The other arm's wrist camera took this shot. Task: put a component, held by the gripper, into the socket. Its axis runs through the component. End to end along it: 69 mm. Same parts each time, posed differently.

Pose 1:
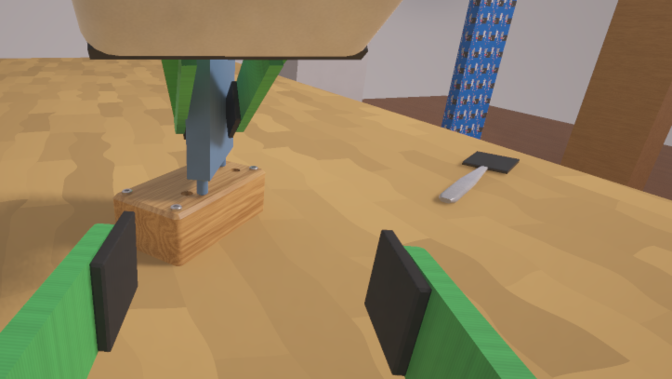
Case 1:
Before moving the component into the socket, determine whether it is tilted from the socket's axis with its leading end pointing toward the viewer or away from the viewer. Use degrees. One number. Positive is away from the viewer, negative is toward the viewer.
0
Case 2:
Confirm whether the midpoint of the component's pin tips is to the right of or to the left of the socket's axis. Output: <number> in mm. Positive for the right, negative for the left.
-0.1
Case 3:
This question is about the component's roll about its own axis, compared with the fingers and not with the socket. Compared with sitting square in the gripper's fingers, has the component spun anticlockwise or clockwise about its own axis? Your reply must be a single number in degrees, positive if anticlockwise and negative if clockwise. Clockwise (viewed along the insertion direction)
-22
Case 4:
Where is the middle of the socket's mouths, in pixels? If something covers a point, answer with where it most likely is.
(212, 180)
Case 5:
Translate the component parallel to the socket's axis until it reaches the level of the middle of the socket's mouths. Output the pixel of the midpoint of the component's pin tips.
(212, 180)

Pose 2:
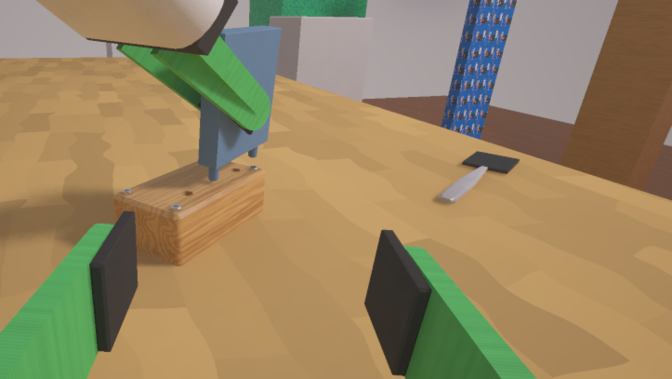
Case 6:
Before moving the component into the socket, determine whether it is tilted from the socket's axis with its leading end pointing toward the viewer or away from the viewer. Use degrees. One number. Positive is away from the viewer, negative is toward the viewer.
4
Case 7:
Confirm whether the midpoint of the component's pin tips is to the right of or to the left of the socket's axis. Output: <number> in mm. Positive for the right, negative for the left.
11.1
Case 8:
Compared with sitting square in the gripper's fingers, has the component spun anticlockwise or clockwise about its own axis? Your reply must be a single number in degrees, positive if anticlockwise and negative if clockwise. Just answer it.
18
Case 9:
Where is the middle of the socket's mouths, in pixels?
(212, 180)
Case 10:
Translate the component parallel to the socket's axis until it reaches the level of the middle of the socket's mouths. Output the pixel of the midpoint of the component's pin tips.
(234, 171)

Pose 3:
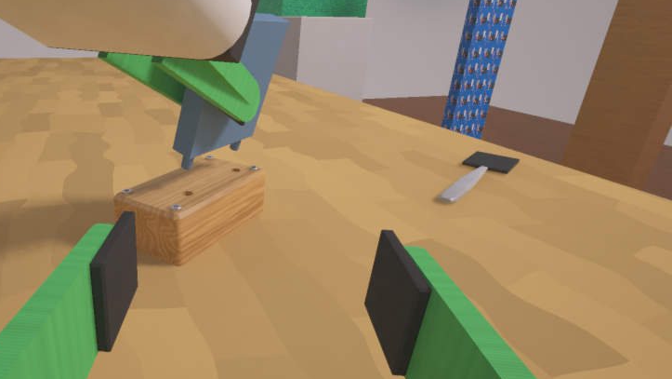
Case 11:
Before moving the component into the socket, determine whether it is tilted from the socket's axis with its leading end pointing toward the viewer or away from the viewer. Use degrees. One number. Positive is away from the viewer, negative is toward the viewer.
9
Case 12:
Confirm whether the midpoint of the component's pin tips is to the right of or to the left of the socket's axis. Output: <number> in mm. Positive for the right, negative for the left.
-0.6
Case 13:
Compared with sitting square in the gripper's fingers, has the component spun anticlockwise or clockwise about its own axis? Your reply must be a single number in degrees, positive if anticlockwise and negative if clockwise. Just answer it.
0
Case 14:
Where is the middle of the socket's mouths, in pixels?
(212, 180)
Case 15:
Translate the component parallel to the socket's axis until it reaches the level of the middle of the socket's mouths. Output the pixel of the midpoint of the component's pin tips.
(211, 176)

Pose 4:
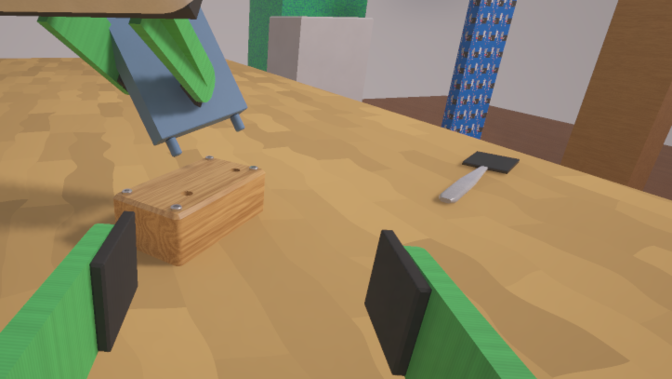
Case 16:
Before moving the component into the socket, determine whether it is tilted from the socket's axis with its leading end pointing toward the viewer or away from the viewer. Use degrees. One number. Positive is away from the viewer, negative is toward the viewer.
-22
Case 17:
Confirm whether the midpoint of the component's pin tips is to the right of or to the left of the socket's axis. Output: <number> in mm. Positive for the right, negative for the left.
-0.9
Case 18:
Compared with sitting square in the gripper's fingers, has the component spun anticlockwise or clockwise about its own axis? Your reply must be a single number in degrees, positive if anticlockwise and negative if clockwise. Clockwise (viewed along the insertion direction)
-31
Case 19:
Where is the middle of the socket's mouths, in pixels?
(212, 180)
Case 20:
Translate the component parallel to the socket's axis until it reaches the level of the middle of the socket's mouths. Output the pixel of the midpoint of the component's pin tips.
(211, 177)

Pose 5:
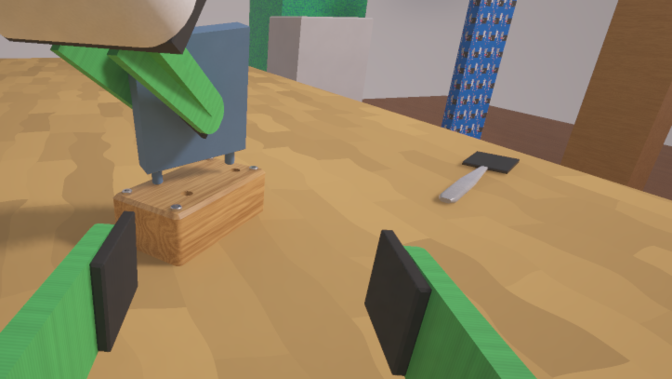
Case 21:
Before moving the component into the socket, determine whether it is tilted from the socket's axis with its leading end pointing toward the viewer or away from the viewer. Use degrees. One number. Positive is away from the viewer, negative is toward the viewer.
10
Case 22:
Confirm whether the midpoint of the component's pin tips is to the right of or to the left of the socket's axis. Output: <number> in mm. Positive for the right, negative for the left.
-9.0
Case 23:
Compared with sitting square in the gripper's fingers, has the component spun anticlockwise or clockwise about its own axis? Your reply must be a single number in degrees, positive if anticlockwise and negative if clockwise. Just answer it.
-26
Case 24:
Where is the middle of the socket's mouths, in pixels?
(212, 180)
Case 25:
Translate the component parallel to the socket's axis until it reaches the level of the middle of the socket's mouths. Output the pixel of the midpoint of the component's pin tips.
(195, 177)

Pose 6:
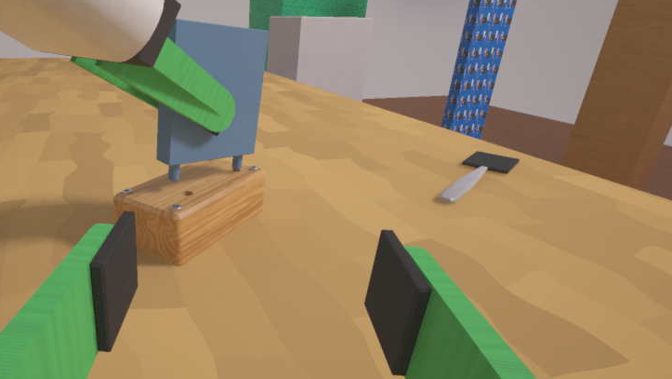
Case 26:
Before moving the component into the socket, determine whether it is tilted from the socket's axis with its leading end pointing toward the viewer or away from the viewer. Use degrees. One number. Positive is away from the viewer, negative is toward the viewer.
-2
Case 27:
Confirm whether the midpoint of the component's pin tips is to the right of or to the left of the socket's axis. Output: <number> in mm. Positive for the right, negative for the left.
-2.8
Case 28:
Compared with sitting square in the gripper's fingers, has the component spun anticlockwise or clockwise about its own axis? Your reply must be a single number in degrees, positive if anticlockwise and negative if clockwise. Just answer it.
0
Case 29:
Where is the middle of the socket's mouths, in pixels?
(212, 180)
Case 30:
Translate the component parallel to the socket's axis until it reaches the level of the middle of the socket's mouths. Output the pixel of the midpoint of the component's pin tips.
(207, 181)

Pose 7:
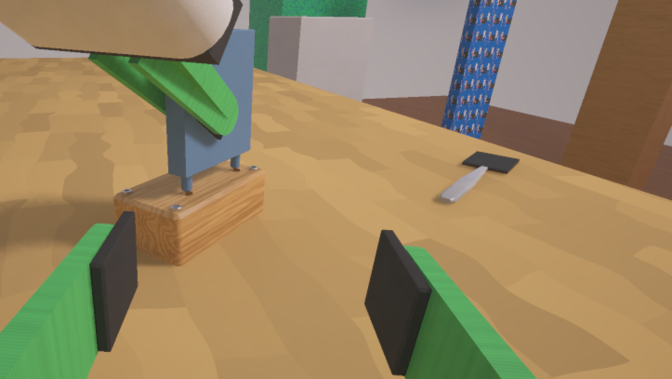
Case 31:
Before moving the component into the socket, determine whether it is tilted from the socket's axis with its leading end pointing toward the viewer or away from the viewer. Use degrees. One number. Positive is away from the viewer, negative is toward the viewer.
0
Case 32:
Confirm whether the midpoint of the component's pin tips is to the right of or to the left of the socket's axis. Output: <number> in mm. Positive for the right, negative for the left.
0.0
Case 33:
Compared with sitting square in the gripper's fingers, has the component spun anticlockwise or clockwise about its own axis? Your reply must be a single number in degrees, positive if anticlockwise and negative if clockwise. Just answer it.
0
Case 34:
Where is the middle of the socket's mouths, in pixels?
(212, 180)
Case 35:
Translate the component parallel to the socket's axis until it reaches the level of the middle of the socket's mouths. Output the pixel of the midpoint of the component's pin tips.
(212, 180)

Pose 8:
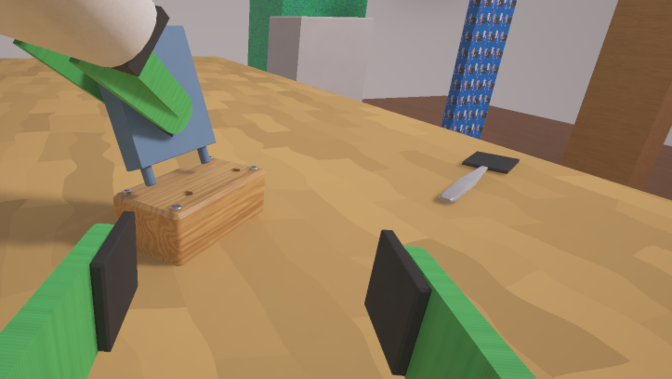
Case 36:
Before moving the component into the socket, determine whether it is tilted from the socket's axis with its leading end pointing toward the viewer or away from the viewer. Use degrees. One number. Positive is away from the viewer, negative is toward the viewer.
-14
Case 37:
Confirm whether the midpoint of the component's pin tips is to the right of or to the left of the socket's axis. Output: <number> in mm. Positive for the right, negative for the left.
-15.7
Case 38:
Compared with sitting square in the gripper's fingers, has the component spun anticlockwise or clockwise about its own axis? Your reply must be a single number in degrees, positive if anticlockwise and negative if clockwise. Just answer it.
0
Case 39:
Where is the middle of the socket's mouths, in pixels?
(212, 180)
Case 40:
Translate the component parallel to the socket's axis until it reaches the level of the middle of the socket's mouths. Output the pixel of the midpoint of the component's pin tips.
(181, 184)
